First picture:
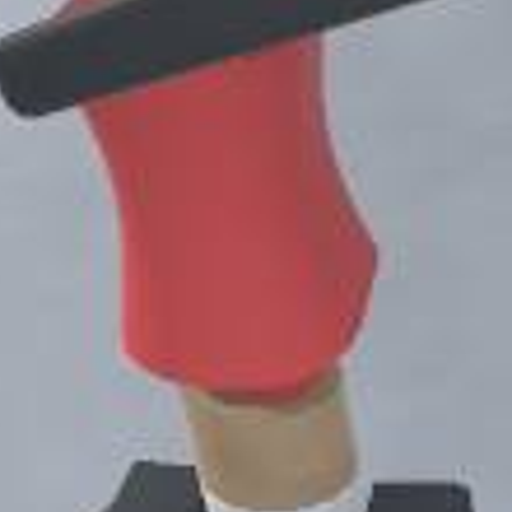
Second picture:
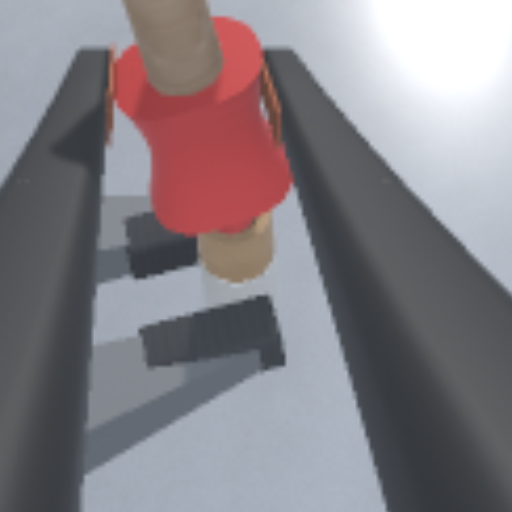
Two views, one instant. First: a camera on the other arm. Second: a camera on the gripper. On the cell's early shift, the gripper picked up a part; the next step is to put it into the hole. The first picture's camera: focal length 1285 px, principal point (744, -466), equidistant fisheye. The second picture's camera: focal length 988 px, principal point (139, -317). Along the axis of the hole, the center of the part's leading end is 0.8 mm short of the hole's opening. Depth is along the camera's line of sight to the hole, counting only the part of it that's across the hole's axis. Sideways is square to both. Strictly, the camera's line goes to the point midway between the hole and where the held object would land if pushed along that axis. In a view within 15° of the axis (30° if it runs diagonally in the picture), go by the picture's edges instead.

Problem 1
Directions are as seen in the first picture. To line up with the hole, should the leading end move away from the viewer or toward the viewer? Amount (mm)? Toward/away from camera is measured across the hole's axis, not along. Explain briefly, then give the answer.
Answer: The first picture: leading end at (274, 371), hole at (259, 376)
The second picture: leading end at (232, 212), hole at (232, 208)
Let g be the gap along the axis, d the offset away from the first picture's camera, and s the offset to the right in the first picture
s ≈ 1.2 mm
In the first picture it looks 0.3 mm out along the axis: 0.86 g + 0.51 d = 0.3
In the second picture it looks -0.1 mm across the axis (right is positive): 0.89 d + 0.46 s = -0.1
Solving: g = 0.8 mm, d = -0.7 mm
Answer: Away, 0.7 mm
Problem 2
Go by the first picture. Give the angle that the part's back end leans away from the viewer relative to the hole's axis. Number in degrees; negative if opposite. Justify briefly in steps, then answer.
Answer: Leading end at (274, 371)
20 mm back along its center line: (224, 167)
If it were straight, that would be at (238, 151)
The difference has a component of 12.5 px toward the viewer
At about 4.76 px/mm, that's 12.5 / 4.76 = 2.6 mm
Its back end leans asin(2.6 / 20) = 7° that way, so its leading end points away from the viewer
Answer: -7
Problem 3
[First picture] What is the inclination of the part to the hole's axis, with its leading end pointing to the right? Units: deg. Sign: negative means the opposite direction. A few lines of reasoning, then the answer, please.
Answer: Leading end at (274, 371)
20 mm back along its center line: (224, 167)
If it were straight, that would be at (238, 151)
The difference has a component of 15.4 px to the left
At about 13.06 px/mm, that's 15.4 / 13.06 = 1.2 mm
Its back end leans asin(1.2 / 20) = 3° that way, so its leading end points to the right
Answer: 3
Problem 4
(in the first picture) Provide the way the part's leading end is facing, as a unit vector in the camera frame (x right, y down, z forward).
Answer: [0.04, 1.00, 0.05]
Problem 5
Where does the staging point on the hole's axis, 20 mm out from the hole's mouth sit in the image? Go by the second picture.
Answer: (222, 122)
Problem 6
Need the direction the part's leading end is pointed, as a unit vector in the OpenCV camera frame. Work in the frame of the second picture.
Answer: [0.25, 0.90, 0.36]
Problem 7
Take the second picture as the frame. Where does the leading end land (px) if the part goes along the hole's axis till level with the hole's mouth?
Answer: (232, 215)
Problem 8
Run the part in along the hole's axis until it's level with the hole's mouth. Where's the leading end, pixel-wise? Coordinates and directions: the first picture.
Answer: (275, 379)
